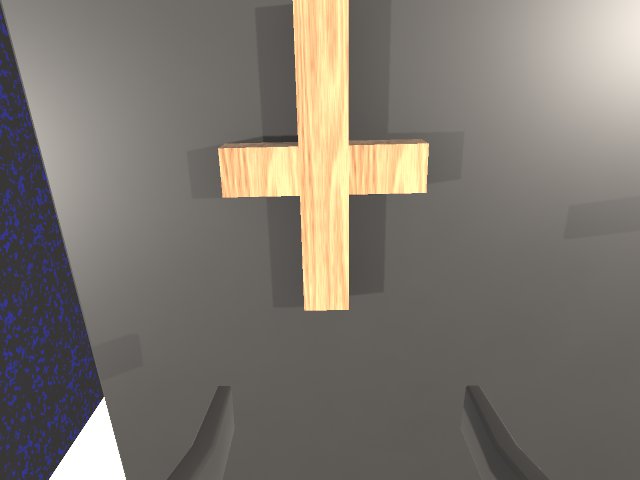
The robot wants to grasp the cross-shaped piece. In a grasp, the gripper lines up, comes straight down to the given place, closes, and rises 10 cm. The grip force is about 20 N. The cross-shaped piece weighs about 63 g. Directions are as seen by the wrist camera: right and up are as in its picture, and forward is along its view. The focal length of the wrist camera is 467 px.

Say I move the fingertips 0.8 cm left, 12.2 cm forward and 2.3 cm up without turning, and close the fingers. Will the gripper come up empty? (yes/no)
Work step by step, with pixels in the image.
Open fingertips: (258, 293) and (385, 293)
Their height above the table: 0.6 cm
Way in: clear.
The fingers overlap it by 1.2 cm from their tips.
Width at the pads: 2.4 cm
Once gripped, the pads press on it head-on.
Weight: about 63 g
Center of mass: (323, 167), 7.4 cm horizontally from the middle of where it's gripped
The pads can hold that.
Answer: no
